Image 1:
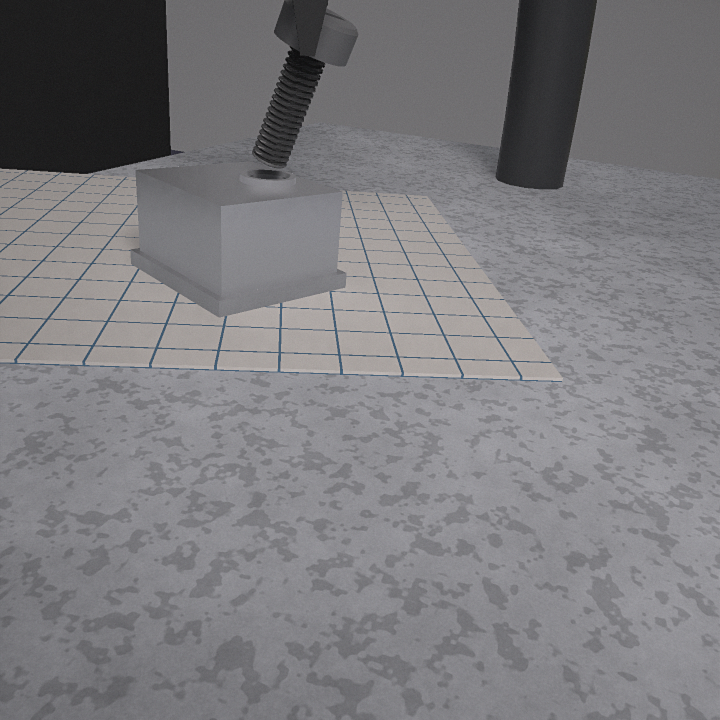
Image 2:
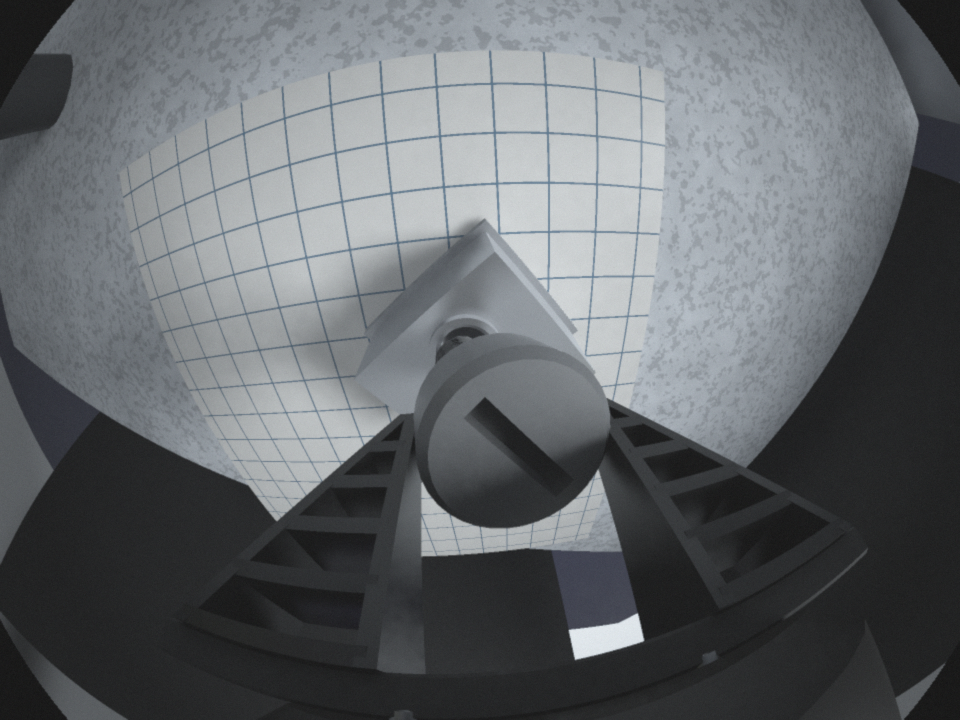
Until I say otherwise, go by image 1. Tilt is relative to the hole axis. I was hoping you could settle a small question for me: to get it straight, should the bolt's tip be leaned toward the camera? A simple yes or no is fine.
Yes

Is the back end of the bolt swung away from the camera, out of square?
No

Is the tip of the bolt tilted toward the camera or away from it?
away

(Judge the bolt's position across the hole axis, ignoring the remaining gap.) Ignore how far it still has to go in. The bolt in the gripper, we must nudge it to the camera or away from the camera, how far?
To the camera, 2.4 mm.

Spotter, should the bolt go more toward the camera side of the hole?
Yes

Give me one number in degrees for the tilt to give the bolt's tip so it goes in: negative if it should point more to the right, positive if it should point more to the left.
-18°

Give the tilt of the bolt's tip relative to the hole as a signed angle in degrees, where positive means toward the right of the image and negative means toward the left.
-18°
